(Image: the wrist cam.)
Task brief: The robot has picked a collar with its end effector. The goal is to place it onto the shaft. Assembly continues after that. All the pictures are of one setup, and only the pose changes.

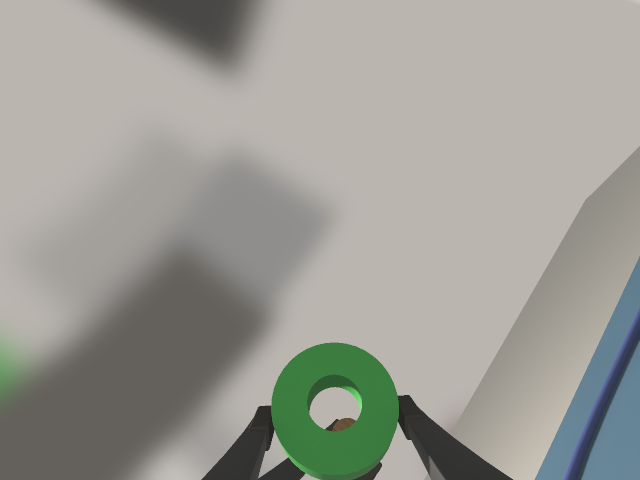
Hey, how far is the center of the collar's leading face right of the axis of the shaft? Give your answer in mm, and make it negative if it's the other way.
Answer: -4.3

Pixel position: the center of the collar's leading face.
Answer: (334, 413)

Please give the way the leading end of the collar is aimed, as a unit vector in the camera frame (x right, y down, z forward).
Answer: [0.04, 0.65, 0.76]

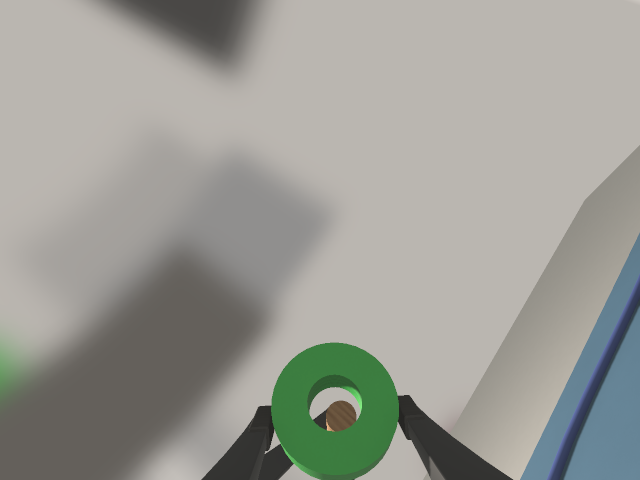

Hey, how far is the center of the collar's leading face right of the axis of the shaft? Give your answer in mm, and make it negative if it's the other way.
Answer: -2.2

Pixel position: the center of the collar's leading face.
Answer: (334, 413)

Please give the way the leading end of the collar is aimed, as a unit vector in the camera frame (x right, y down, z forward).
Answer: [0.04, 0.65, 0.76]

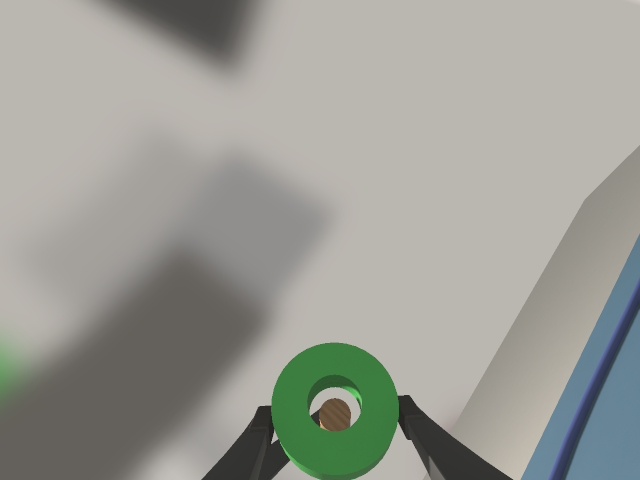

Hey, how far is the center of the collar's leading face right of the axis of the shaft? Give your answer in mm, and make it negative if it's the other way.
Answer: 0.0

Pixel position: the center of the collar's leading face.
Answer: (334, 413)

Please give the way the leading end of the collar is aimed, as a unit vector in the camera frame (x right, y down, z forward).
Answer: [0.04, 0.65, 0.76]

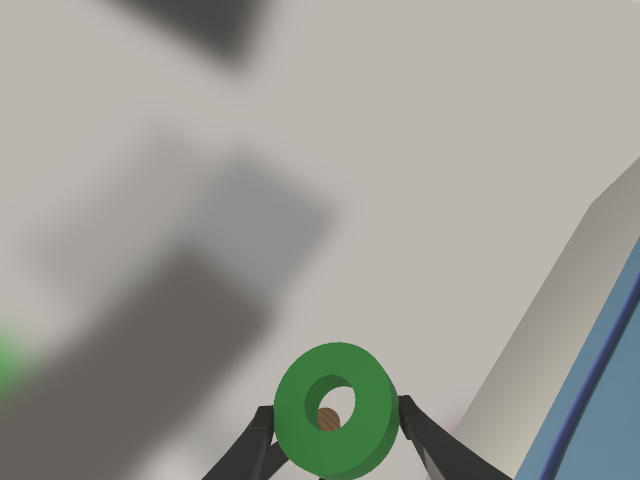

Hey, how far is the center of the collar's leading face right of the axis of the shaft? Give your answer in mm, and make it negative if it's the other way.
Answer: +6.1

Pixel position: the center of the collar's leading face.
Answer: (341, 412)

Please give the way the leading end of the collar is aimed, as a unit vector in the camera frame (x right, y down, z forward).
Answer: [0.37, 0.61, 0.70]

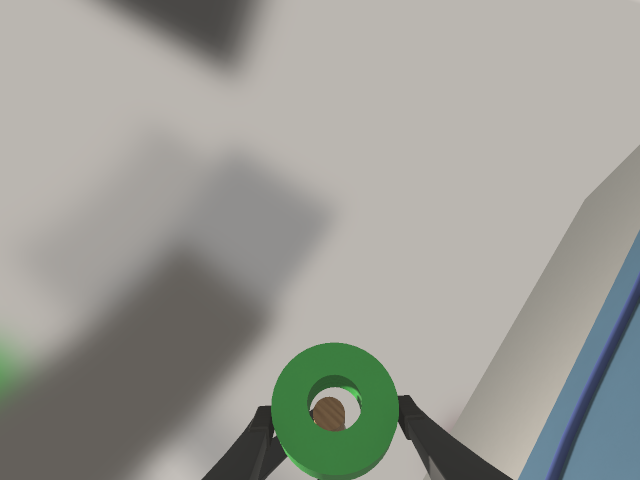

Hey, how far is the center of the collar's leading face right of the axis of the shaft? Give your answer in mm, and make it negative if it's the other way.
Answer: +2.1

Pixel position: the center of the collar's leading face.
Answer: (334, 413)

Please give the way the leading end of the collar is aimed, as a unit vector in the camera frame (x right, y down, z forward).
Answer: [0.04, 0.65, 0.76]

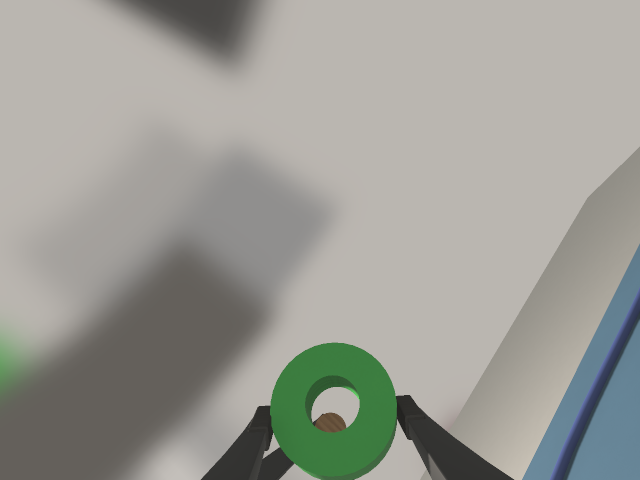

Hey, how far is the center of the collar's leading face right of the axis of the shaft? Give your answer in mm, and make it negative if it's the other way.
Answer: +2.3

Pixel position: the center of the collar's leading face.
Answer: (336, 412)

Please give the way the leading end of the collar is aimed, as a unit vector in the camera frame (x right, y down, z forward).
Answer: [0.16, 0.62, 0.77]

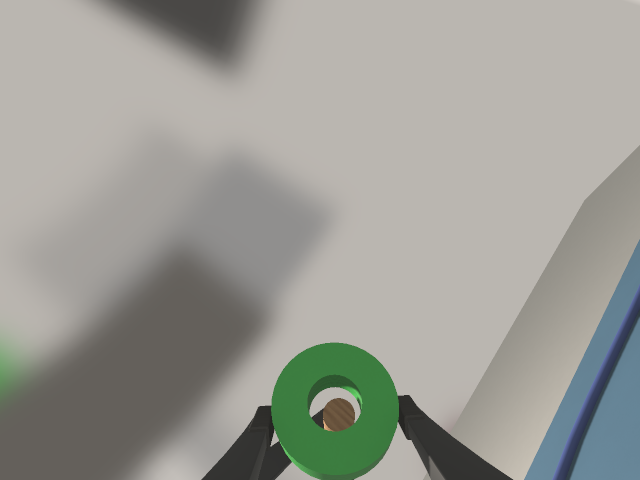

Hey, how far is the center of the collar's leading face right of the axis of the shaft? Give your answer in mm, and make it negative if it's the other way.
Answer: -1.4

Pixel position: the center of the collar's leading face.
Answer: (334, 413)

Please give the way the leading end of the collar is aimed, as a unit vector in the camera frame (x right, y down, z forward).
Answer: [0.04, 0.65, 0.76]

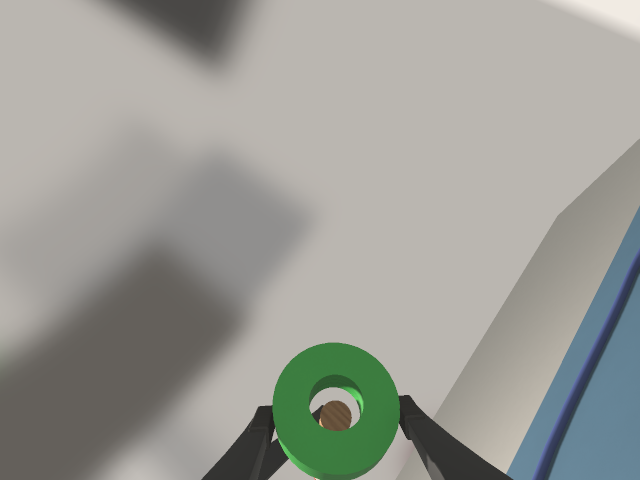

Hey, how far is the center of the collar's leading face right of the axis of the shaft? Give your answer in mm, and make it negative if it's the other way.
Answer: -0.8

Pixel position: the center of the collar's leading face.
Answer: (334, 413)

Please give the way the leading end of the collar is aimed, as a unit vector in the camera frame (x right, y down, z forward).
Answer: [-0.03, 0.65, 0.76]
